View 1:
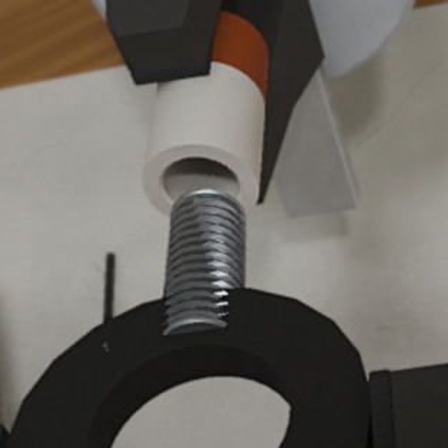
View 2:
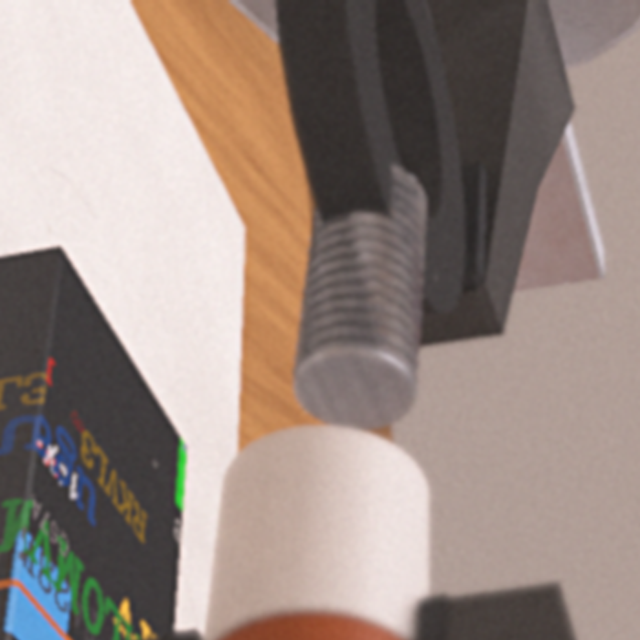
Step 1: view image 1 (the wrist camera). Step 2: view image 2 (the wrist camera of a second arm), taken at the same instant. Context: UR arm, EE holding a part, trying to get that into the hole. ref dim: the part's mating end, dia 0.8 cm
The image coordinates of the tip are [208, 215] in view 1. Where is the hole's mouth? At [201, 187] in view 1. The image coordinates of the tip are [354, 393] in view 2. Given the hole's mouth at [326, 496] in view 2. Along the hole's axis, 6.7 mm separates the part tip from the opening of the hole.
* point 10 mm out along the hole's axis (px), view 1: [193, 253]
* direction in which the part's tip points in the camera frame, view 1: [-0.12, -0.76, 0.64]
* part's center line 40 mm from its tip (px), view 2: [387, 17]
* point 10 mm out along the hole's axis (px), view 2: [333, 385]
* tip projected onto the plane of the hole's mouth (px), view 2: [350, 469]
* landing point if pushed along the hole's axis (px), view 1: [213, 171]

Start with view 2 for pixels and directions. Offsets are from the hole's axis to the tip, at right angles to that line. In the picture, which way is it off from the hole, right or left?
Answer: right

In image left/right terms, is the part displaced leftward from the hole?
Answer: No

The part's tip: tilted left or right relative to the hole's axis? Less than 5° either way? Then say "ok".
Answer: ok

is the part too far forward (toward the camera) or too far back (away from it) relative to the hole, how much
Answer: too far forward, 2.6 mm

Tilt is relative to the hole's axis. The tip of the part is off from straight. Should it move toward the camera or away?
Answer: toward

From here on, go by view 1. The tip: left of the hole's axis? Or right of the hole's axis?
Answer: right

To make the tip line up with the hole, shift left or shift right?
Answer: left
